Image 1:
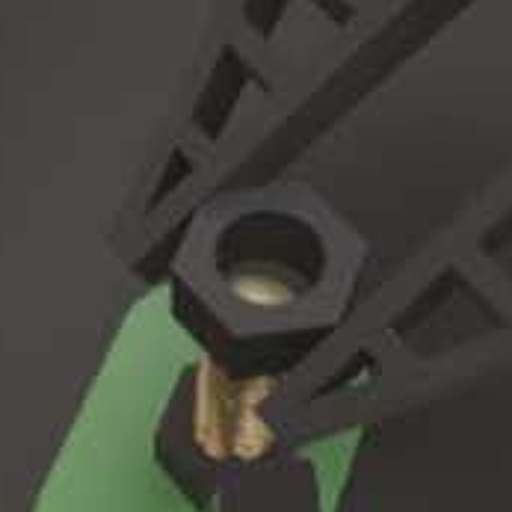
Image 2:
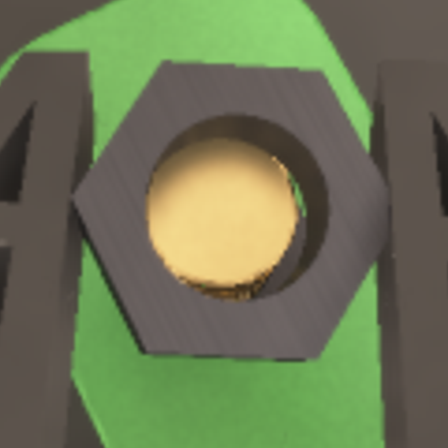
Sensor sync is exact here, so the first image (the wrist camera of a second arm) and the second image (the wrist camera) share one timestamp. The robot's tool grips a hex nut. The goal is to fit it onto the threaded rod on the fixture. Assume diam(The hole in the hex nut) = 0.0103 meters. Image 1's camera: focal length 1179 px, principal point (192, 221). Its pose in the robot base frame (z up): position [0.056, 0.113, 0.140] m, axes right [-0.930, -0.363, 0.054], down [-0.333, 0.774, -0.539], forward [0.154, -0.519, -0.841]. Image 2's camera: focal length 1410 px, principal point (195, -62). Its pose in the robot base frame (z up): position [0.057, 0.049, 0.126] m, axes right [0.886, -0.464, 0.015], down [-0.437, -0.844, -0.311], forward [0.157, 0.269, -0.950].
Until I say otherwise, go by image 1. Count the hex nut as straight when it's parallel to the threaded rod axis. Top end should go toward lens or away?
toward

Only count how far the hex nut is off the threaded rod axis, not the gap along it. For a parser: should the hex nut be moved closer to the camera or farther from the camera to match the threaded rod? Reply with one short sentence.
It should be moved closer to the camera.

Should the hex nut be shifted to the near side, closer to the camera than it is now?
Yes

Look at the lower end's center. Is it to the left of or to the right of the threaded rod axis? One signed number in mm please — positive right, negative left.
0.5

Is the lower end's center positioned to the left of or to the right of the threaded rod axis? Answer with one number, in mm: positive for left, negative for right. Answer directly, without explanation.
-0.5

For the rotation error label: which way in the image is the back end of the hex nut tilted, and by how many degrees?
Left, 3°

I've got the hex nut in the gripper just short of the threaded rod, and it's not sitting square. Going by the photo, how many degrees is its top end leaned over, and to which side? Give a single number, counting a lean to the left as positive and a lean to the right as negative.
3°
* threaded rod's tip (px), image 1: (256, 315)
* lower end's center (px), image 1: (263, 304)
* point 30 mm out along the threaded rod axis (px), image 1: (295, 129)
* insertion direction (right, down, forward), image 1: [-0.05, 0.54, 0.84]
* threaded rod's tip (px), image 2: (220, 206)
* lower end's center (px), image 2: (222, 222)
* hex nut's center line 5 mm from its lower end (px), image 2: (231, 213)
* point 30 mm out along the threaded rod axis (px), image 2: (242, 112)
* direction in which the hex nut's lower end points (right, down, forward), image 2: [-0.08, 0.30, 0.95]
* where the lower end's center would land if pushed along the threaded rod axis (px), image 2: (222, 223)
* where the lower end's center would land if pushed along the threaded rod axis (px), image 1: (263, 308)

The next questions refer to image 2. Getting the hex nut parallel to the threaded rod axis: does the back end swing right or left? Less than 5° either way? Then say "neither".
neither

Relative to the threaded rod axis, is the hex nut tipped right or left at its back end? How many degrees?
right, 4°
